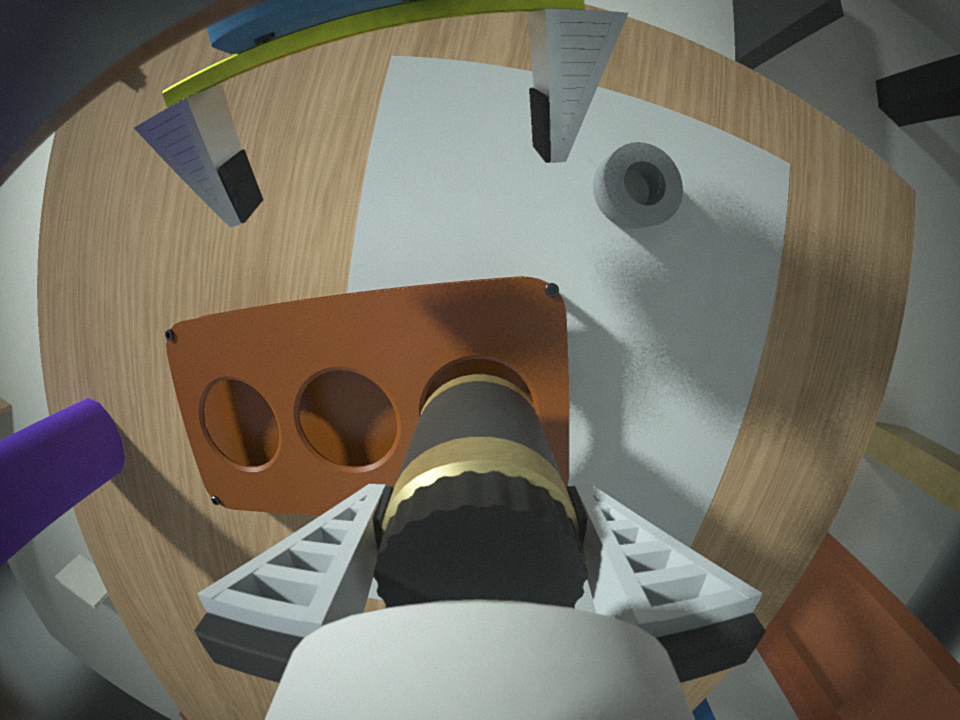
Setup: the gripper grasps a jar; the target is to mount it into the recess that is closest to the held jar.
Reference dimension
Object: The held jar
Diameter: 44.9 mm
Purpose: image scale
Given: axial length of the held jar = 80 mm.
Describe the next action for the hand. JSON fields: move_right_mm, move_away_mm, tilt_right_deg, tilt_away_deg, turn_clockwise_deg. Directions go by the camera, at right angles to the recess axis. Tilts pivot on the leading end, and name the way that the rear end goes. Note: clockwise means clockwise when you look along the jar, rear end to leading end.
{"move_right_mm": 0.0, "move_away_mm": 0.0, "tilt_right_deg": 0, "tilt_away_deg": 0, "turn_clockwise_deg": 0}
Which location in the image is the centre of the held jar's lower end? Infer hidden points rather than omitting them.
(478, 430)
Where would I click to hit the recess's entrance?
(478, 413)
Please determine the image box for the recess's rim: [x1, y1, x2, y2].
[423, 359, 534, 463]
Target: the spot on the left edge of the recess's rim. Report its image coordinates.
(423, 413)
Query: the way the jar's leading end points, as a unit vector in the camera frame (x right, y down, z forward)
[-0.01, -0.23, 0.97]
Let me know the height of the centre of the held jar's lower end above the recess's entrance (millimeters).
17.5
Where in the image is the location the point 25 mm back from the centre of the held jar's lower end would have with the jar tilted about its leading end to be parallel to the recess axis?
(478, 462)
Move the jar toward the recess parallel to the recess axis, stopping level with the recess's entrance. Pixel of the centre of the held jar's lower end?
(478, 413)
